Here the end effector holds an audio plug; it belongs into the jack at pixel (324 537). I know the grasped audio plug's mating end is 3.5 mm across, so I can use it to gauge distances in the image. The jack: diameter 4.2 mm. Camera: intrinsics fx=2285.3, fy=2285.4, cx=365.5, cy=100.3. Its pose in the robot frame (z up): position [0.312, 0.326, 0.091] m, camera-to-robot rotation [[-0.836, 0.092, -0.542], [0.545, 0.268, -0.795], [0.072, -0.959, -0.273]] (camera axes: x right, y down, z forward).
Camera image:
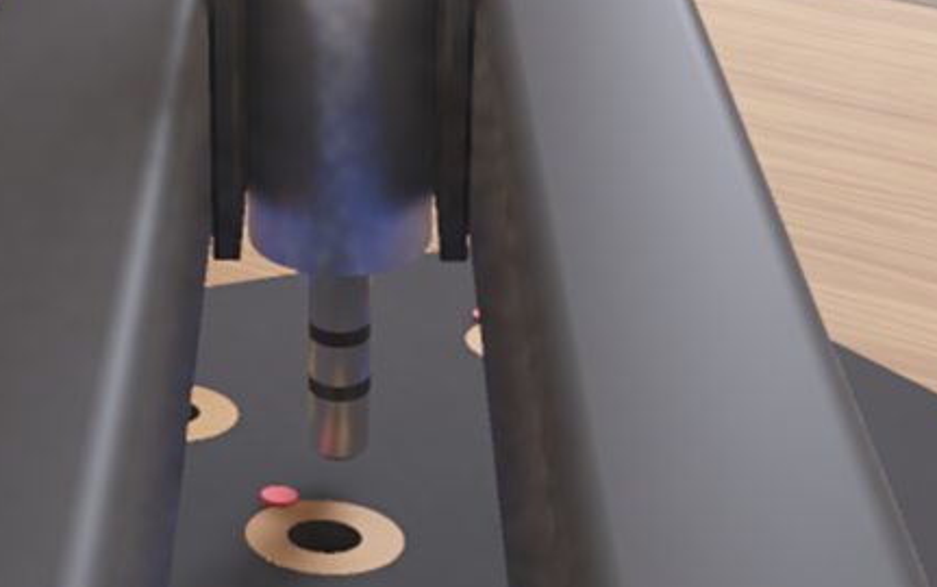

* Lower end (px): (339, 449)
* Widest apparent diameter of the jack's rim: 76 px
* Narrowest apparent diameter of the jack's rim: 35 px
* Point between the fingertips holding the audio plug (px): (341, 18)
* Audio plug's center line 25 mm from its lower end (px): (341, 50)
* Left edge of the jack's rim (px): (286, 534)
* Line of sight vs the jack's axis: 63 degrees
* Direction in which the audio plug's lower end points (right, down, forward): [-0.01, 0.92, 0.39]
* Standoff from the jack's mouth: 2 mm
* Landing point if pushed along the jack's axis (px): (337, 473)
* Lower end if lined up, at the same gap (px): (326, 511)

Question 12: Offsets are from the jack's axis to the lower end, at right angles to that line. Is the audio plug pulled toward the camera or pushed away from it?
pushed

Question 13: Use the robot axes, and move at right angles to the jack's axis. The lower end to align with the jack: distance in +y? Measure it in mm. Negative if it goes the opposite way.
7

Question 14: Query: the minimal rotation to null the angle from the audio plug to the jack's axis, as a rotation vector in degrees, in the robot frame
[4, -7, 0]

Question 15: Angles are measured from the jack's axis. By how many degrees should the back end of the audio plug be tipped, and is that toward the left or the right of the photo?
3°, toward the right.

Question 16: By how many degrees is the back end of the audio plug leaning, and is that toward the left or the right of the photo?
3°, toward the left.

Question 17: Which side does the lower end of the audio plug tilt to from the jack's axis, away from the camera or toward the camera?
Away

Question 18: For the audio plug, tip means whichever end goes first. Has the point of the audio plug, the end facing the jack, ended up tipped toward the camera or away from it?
Away from it

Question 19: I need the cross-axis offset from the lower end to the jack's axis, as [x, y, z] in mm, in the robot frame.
[5.0, 6.5, 0.0]
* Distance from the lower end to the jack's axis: 8 mm
